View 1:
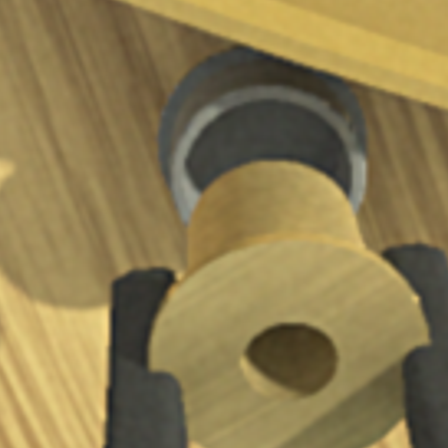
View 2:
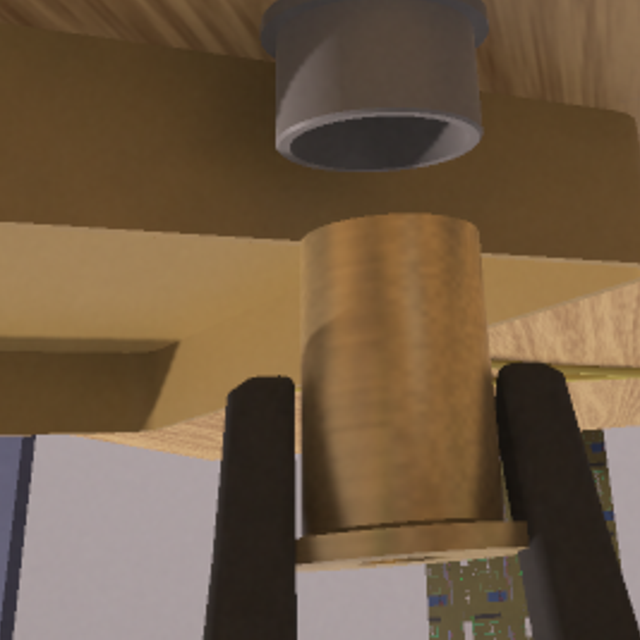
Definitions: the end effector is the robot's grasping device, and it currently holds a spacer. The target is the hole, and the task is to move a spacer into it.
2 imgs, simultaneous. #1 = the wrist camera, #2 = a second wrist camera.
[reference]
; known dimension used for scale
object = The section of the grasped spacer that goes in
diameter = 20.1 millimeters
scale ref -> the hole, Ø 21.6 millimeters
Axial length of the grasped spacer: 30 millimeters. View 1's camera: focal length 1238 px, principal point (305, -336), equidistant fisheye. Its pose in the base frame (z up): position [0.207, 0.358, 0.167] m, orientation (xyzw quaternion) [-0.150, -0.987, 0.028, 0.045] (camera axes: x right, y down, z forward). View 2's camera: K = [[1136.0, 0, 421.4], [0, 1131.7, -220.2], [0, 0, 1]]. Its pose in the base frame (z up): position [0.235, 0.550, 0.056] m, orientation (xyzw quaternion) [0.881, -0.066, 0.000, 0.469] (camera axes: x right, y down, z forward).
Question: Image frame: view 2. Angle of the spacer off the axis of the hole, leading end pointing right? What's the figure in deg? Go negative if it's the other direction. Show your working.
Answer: Leading end at (390, 239)
20 mm back along its center line: (399, 443)
If it were straight, that would be at (398, 444)
The difference has a component of 1.0 px right
At about 9.78 px/mm, that's 1.0 / 9.78 = 0.1 mm
Its tail end leans asin(0.1 / 20) = 0° that way
So: 0

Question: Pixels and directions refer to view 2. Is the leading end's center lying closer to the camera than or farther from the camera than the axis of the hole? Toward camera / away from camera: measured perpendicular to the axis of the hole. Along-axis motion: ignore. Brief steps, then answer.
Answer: View 2: leading end at (390, 239), hole at (379, 144)
View 1: leading end at (272, 237), hole at (268, 178)
Let g be the gap along the axis, d the offset away from view 2's camera, and s the offset to the right in view 2
s ≈ 0.7 mm
In view 2 it looks 10.3 mm out along the axis: 0.96 g + 0.28 d = 10.3
In view 1 it looks 7.1 mm out along the axis: 0.34 g - 0.94 d + 0.03 s = 7.1
Solving: g = 11.7 mm, d = -3.3 mm
So: closer

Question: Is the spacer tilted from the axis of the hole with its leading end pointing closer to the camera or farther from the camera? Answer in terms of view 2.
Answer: farther
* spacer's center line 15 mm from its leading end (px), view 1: (280, 293)
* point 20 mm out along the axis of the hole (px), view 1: (277, 237)
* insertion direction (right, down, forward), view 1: [-0.08, 0.07, 0.99]
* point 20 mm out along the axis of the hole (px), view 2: (387, 325)
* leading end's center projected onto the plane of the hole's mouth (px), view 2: (385, 135)
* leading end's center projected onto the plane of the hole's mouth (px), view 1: (267, 202)
